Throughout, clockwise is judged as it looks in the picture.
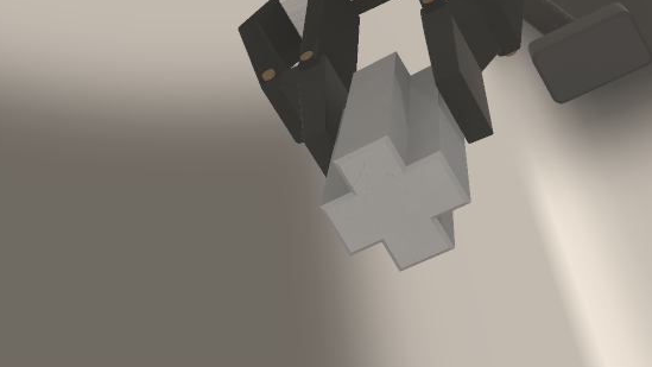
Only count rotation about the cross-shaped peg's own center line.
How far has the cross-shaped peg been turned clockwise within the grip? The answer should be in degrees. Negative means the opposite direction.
-3.1
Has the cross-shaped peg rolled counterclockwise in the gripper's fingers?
Yes
